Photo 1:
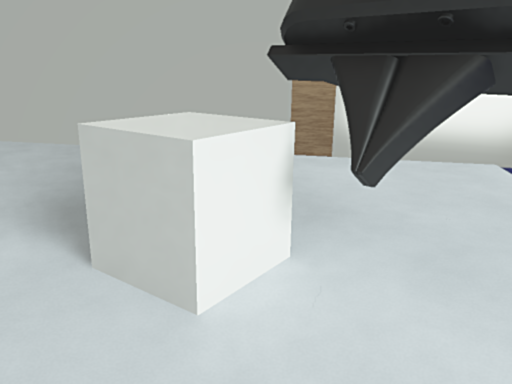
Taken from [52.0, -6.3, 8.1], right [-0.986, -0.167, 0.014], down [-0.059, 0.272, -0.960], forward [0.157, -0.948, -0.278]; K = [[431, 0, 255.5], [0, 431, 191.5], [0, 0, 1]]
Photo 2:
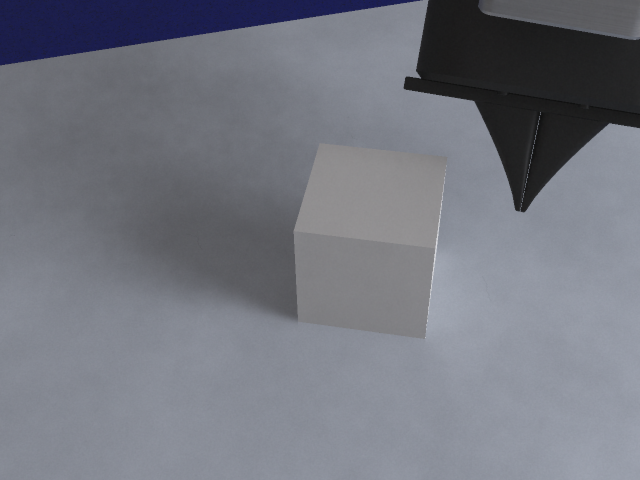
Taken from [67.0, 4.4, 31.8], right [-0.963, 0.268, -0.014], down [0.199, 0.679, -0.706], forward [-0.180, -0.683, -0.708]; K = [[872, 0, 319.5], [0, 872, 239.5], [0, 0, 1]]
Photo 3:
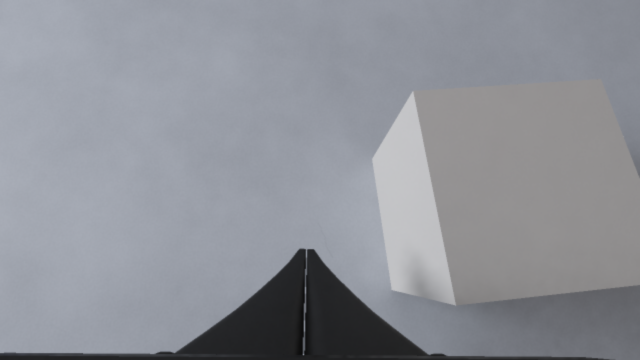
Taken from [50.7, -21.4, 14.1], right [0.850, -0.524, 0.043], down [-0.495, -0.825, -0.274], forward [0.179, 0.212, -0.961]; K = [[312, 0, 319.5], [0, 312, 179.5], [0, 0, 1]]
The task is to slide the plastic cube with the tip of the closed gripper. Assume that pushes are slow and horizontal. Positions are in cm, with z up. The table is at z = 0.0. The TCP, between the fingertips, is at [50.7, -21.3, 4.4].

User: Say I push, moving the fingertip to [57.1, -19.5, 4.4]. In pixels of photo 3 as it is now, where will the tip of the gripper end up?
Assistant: [435, 122]

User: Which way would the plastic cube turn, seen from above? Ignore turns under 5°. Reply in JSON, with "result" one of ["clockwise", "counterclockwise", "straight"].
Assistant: {"result": "clockwise"}
